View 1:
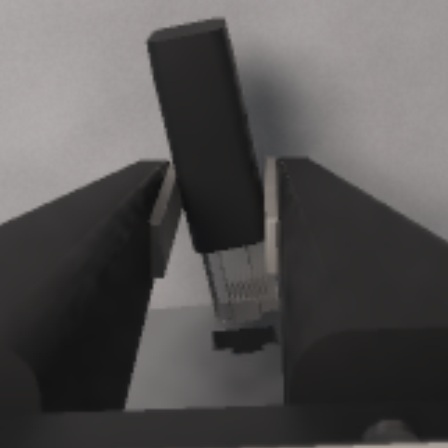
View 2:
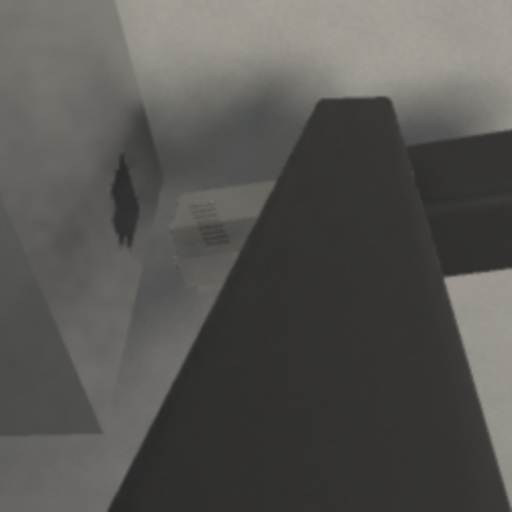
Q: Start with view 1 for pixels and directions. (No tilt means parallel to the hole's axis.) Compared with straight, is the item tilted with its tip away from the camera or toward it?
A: It's tilted with its tip away from the camera.
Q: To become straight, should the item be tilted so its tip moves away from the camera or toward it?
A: It should be tilted so its tip moves toward the camera.
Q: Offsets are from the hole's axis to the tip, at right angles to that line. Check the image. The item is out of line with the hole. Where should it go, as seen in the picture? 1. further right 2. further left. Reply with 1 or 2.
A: 2
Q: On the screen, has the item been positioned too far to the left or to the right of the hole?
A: It has been positioned too far to the right.
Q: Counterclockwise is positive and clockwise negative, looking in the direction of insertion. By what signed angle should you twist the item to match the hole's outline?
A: +8°
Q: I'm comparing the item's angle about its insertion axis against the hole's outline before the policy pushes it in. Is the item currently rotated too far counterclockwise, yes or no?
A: No.
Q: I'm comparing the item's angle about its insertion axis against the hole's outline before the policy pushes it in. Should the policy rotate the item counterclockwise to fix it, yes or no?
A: Yes.
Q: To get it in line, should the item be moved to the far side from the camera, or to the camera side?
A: To the far side from the camera, 8 mm.
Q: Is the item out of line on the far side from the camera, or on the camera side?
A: On the camera side, 8 mm.
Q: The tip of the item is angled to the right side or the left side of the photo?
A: It is angled to the right side.
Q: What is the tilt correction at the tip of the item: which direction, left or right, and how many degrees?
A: Left, 10°
